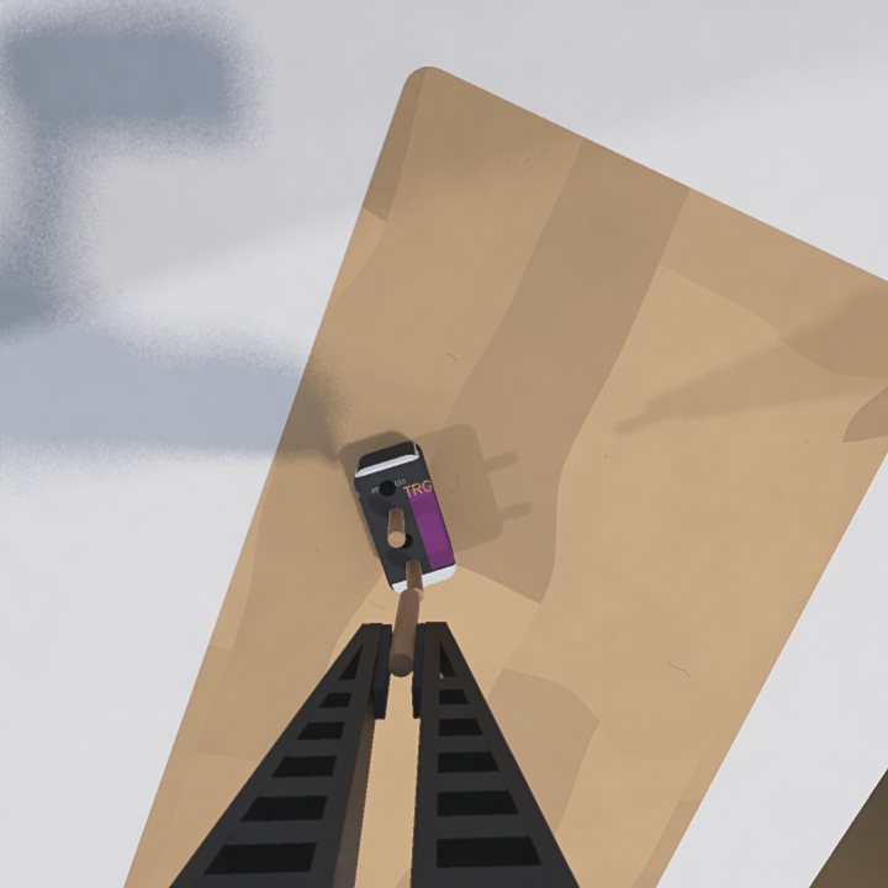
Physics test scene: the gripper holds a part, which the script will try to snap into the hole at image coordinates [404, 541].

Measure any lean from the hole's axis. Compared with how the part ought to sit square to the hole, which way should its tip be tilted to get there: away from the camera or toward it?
Toward it

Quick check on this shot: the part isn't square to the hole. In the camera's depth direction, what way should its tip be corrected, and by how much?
Toward the camera, 3°

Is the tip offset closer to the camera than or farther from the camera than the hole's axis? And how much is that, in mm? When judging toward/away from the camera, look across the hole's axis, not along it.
7.7 mm closer

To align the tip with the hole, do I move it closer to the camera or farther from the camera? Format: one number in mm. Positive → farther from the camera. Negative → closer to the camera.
7.7

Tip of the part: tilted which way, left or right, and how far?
5° to the right

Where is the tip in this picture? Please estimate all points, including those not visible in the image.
(409, 598)

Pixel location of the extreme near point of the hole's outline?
(404, 533)

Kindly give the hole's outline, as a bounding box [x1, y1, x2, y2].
[396, 533, 413, 549]

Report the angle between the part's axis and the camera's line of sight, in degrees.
26

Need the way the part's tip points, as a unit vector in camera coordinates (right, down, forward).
[-0.01, -0.16, 0.99]

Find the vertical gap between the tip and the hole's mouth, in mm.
53.0

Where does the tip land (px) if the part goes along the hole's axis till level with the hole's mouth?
(405, 519)

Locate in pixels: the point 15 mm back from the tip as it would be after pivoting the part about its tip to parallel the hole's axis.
(411, 631)
